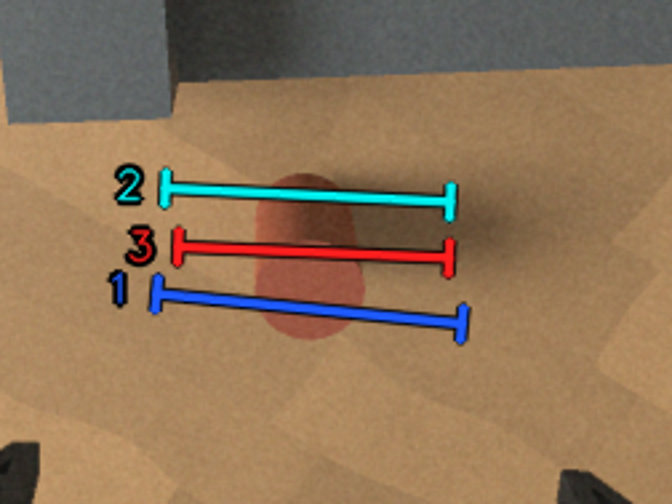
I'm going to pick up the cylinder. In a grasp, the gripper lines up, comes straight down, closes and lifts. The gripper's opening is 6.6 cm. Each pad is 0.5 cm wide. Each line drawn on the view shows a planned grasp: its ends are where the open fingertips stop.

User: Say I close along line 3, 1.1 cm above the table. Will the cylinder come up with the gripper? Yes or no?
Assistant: Yes
